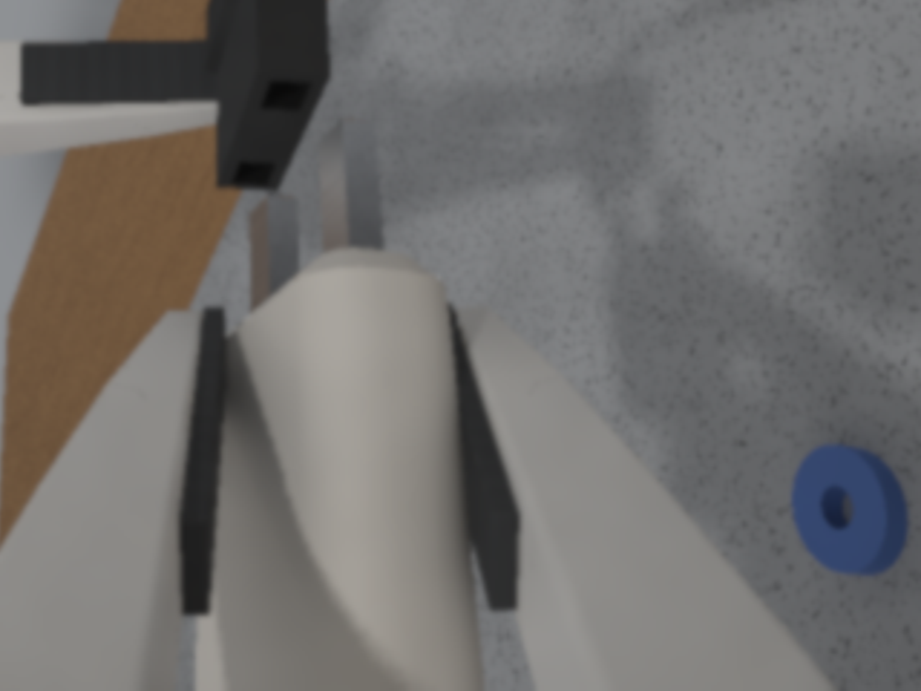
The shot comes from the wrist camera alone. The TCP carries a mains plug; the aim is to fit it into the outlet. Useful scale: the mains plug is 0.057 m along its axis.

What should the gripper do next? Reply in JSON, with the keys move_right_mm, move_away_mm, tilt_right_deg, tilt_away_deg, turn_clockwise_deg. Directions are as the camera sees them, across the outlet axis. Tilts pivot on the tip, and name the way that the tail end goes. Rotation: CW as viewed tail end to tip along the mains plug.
{"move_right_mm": -4.6, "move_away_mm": 2.9, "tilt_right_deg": 0, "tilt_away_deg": 0, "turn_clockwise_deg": -11}

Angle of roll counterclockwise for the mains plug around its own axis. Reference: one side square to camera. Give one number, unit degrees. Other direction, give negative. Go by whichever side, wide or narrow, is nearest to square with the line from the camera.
-23.7

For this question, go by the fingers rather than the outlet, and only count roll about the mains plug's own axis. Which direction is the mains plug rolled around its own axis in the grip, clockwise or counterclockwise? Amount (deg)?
clockwise, 21.9°

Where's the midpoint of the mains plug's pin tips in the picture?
(307, 168)

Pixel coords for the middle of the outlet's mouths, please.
(268, 137)

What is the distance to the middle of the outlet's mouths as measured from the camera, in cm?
14.5 cm

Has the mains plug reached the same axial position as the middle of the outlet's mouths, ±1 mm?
no

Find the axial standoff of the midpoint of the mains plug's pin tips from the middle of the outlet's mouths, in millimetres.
5.5 mm

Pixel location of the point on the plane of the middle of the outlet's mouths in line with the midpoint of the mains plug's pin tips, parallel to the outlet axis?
(305, 125)
